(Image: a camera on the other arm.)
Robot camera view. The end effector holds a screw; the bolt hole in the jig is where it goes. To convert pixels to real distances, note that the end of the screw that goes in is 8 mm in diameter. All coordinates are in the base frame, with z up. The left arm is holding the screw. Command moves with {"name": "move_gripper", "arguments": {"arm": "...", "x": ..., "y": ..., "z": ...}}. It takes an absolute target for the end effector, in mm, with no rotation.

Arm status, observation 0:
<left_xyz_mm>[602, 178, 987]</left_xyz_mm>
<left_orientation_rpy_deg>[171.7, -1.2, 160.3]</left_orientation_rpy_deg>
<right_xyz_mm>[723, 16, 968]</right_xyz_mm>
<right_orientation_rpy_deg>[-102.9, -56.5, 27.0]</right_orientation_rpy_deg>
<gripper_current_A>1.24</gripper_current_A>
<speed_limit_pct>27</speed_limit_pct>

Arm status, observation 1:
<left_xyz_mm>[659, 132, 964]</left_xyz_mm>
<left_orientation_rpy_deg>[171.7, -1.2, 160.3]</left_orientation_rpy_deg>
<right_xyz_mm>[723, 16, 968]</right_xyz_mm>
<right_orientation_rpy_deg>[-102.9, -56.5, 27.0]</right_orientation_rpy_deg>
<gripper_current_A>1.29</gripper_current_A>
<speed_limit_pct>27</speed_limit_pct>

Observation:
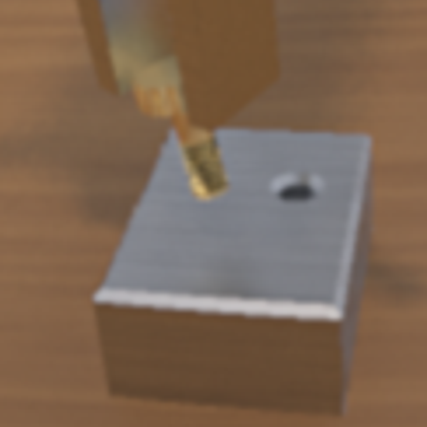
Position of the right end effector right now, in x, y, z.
[723, 16, 968]
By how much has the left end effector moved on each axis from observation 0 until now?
[57, -46, -23]
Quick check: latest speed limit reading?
27%
